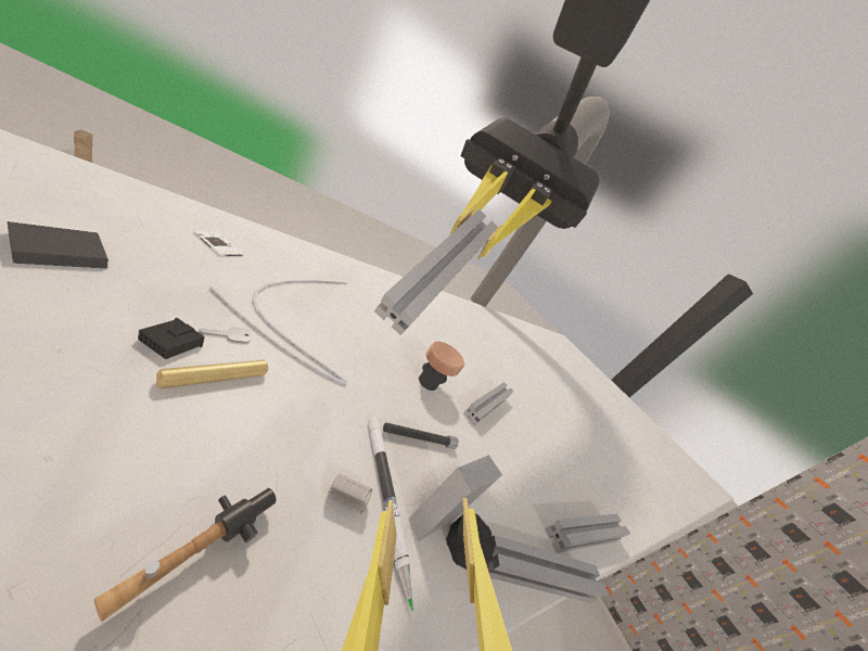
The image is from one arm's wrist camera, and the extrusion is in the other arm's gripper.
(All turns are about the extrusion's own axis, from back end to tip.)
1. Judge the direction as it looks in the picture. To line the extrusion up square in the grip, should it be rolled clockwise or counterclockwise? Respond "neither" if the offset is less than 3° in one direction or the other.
Counterclockwise
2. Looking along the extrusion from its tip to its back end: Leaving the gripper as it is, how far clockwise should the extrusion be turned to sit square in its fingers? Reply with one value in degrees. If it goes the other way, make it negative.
-11
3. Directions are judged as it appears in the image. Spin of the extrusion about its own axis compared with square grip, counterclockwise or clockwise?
Clockwise
